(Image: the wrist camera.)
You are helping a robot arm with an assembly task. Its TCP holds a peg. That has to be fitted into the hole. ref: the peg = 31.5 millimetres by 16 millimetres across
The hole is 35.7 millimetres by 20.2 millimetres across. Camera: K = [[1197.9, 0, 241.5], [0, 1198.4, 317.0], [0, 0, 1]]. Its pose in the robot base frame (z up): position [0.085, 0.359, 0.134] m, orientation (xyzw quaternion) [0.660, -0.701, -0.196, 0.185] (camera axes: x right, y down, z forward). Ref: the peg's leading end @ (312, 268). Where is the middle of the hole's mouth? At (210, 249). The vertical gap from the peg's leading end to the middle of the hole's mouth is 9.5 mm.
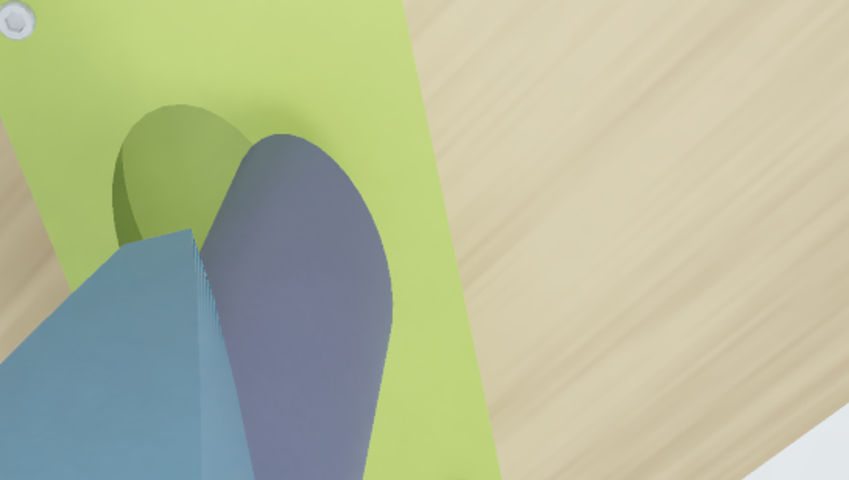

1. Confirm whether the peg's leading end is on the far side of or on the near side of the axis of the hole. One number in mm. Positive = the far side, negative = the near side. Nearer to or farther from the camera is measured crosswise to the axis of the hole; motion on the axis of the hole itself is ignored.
-2.5

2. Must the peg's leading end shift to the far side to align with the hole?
yes

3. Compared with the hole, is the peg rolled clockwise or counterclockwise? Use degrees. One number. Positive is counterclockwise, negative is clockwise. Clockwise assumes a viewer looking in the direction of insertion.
0

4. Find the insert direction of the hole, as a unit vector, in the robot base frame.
[0.00, 0.00, -1.00]

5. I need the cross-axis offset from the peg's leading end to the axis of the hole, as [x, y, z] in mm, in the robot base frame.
[-2.2, 11.1, 0.0]

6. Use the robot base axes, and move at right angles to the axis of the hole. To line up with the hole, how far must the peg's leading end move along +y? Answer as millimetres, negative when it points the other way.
11.1

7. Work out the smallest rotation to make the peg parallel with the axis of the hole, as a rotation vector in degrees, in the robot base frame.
[12, 3, 0]

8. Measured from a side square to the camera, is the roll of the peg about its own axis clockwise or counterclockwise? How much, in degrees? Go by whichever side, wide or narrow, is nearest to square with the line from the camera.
counterclockwise, 28°

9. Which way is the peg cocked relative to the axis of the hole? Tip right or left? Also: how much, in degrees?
right, 12°

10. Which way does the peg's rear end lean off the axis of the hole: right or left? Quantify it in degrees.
left, 12°

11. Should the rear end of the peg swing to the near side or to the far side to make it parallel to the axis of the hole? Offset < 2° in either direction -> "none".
near side
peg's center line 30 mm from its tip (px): (255, 453)
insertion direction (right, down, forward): [0.00, -0.52, 0.85]
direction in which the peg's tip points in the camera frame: [0.21, -0.56, 0.80]
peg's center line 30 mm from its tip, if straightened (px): (330, 441)
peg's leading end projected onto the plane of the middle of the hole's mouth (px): (308, 227)
